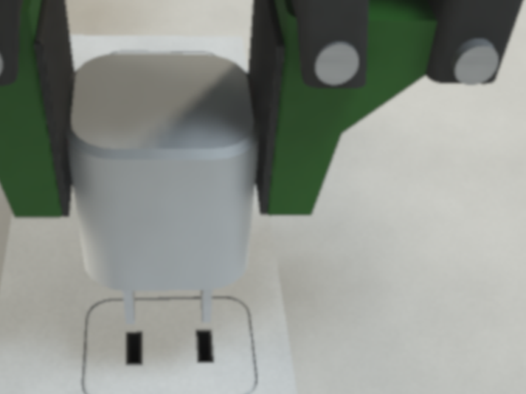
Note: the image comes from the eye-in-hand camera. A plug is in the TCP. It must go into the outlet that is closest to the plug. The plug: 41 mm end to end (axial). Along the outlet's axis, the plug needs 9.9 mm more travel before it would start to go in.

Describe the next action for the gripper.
It's lined up and straight, so guide it straight in.
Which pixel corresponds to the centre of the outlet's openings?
[169, 347]
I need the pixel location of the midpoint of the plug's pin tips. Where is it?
[168, 310]
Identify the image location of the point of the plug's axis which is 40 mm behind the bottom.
[162, 102]
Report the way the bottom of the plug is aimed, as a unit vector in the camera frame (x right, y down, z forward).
[-0.06, 0.62, 0.78]
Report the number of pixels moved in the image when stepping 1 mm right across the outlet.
5.6
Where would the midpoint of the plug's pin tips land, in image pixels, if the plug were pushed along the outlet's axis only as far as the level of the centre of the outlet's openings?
[169, 347]
